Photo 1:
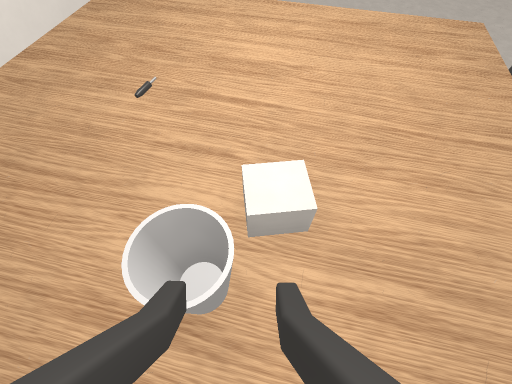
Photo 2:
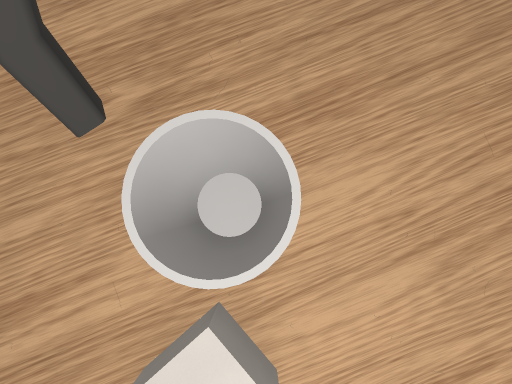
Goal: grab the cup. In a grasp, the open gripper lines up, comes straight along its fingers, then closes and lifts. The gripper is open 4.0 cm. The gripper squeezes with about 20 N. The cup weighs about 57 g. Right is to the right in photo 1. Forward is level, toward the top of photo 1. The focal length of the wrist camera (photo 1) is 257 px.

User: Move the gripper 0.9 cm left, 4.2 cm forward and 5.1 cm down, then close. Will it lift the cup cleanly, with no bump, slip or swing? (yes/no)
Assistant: yes

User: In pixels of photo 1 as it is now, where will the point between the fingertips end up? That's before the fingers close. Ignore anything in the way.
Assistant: [226, 248]

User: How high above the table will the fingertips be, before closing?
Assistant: 7.6 cm
